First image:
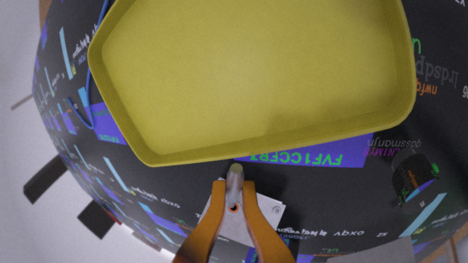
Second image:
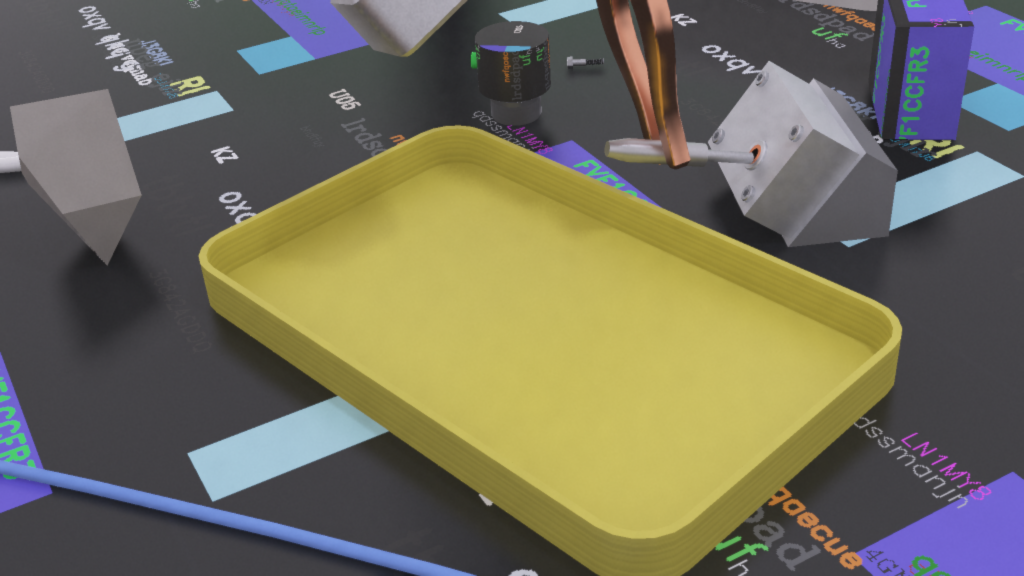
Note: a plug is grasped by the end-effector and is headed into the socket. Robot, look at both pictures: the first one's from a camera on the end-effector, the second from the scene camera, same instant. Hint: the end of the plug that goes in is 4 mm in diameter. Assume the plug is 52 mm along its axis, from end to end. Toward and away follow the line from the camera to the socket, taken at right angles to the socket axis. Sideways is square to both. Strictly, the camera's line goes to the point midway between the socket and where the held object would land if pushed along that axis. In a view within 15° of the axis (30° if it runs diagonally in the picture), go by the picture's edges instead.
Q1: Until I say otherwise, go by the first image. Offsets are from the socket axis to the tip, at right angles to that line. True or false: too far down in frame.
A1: False

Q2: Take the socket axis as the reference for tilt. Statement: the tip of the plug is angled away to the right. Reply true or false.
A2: false

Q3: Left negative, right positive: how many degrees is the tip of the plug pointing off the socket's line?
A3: -3°

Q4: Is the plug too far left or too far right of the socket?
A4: left

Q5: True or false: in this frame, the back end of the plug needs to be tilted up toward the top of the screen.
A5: False

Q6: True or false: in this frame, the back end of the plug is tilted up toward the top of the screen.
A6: True

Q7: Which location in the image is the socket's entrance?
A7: [233, 207]

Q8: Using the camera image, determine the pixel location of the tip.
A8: [231, 205]

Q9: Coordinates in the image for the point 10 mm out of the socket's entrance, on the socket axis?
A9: [233, 209]

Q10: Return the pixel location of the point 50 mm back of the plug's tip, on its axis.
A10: [236, 171]

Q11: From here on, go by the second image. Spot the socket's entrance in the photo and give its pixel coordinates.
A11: [754, 154]

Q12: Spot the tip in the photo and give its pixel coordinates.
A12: [752, 158]

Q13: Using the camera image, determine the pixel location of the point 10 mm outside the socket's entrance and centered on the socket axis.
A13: [731, 142]

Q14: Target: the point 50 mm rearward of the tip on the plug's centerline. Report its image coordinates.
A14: [614, 149]

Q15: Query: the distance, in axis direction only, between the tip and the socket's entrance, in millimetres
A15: 1 mm

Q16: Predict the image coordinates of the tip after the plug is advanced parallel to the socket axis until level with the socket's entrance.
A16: [753, 159]

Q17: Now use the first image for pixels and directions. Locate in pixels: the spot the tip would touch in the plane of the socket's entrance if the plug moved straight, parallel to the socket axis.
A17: [231, 205]

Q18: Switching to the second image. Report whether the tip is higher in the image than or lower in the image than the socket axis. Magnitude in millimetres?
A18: Lower, 1 mm

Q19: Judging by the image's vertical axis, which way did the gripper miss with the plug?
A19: Down
